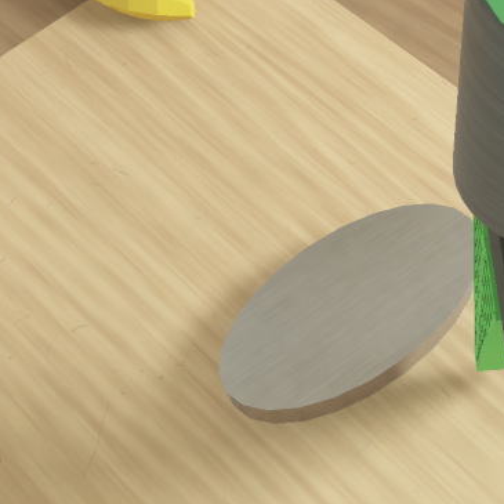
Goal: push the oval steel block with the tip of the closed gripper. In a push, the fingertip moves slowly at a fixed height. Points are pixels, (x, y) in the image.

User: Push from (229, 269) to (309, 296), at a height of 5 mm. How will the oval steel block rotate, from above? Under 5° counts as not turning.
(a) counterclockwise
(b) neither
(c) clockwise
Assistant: b
